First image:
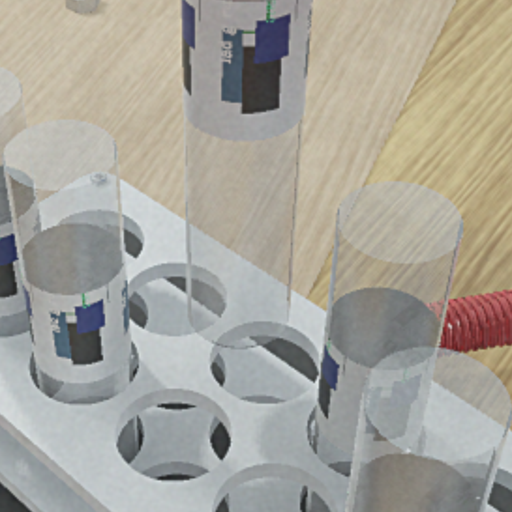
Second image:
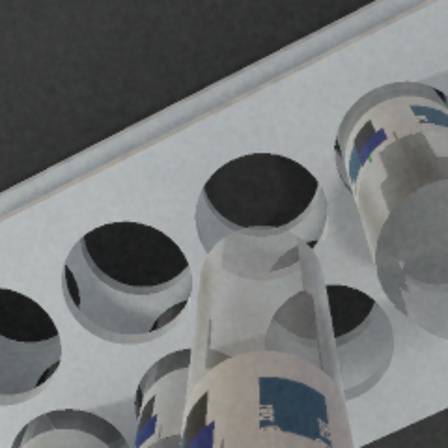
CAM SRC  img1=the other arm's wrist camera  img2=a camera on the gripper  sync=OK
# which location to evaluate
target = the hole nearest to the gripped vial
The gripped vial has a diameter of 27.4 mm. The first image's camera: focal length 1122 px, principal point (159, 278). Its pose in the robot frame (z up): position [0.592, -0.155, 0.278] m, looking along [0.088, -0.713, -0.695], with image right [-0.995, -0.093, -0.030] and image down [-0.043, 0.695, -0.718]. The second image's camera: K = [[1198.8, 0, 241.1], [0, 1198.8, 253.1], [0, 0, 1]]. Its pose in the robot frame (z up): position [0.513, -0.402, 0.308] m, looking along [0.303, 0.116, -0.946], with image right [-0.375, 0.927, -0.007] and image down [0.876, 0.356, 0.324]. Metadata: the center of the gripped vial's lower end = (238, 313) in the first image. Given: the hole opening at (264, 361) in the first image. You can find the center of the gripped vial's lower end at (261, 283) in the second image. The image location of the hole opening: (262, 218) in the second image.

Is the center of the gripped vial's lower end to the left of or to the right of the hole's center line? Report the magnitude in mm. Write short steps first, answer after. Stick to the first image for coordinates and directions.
Tip at (238, 313), hole at (264, 361)
Gap along the axis ≈ 22.0 mm
Pushed straight in, it lands at (236, 367)
Its miss has a component of 27.7 px to the left
Scale that way ≈ 3.55 px/mm
Offset = 27.7 / 3.55 = 7.8 mm
Answer: left, 7.8 mm
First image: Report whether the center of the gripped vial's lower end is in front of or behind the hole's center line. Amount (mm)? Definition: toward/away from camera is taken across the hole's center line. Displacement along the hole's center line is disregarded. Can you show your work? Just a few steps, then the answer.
The first image: tip at (238, 313), hole at (264, 361)
The second image: tip at (261, 283), hole at (262, 218)
Let g be the gap along the axis, d the offset away from the first image's camera, and s the offset to the right in the first image
s ≈ -7.8 mm
In the first image it looks 12.4 mm out along the axis: 0.67 g + 0.75 d + 0.01 s = 12.4
In the second image it looks -0.5 mm across the axis (right is positive): -0.91 d + 0.4 s = -0.5
Solving: g = 21.8 mm, d = -2.9 mm
Answer: in front, 2.9 mm
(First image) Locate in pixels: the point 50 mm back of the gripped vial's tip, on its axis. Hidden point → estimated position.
(242, 167)
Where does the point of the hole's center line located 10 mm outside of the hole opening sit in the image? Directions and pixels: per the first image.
(266, 337)
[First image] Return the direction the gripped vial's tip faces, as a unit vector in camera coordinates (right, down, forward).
[0.03, 0.72, 0.70]
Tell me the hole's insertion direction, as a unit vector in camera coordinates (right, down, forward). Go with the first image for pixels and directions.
[0.03, 0.72, 0.70]
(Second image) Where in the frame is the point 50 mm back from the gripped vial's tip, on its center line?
(264, 380)
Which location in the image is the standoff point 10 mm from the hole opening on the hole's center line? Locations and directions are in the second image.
(262, 231)
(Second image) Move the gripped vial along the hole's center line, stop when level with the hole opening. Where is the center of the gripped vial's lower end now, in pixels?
(261, 251)
